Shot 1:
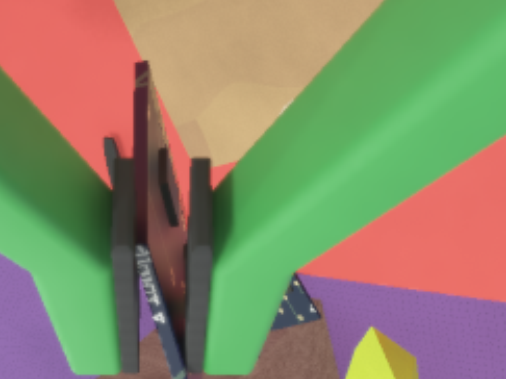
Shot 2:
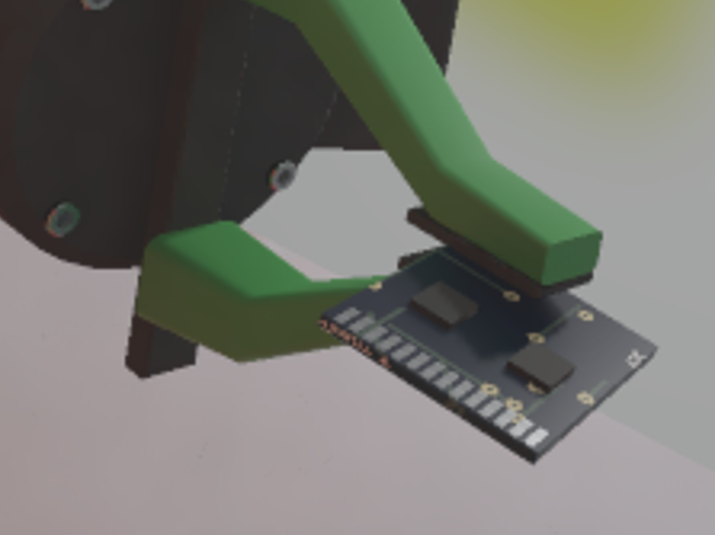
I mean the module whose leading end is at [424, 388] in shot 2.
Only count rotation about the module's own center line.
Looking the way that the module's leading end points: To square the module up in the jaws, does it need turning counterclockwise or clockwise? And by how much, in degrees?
12° clockwise

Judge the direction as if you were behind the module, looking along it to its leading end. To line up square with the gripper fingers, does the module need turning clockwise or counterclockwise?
Clockwise

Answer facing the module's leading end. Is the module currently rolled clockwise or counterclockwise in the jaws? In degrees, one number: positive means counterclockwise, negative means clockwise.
-12
